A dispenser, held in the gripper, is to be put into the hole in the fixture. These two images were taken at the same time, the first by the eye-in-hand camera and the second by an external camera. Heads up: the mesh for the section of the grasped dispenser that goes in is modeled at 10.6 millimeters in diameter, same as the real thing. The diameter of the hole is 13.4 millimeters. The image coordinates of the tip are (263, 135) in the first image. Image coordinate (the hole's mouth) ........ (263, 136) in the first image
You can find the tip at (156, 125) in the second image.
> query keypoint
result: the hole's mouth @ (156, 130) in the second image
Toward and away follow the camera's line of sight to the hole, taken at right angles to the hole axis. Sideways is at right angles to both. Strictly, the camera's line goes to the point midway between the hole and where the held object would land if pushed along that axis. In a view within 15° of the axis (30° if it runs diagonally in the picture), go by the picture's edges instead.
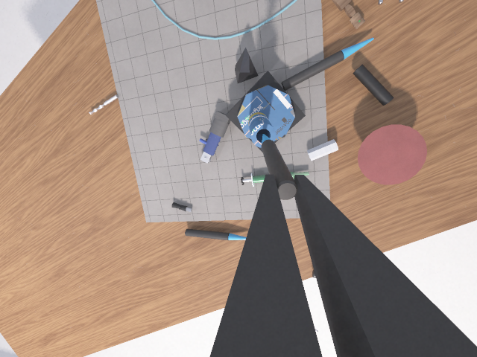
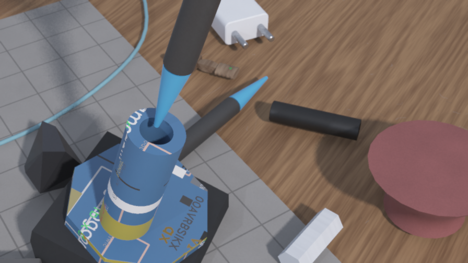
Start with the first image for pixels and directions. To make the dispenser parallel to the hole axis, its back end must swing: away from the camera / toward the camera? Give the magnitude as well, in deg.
0°
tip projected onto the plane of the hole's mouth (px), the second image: (155, 128)
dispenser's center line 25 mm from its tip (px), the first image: (267, 143)
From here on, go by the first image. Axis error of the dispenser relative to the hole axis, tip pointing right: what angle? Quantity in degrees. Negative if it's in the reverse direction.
0
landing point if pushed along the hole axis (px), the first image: (263, 134)
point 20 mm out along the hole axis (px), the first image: (265, 142)
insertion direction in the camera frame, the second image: [-0.31, 0.63, 0.72]
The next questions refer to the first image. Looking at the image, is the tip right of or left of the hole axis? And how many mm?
0.5 mm right
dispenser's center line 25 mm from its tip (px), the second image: (172, 81)
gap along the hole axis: 1.7 mm
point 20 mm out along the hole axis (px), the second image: (168, 96)
